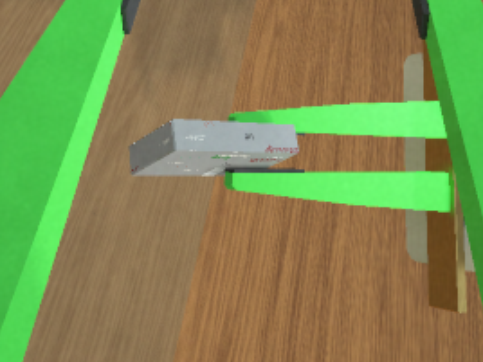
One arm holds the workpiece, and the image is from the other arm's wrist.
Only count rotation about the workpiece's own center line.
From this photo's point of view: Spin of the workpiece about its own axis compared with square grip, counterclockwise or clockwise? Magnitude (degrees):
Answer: Counterclockwise, 18.3 degrees

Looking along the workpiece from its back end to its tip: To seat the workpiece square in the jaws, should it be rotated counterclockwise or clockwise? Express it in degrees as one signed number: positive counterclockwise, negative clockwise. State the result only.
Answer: 18.3
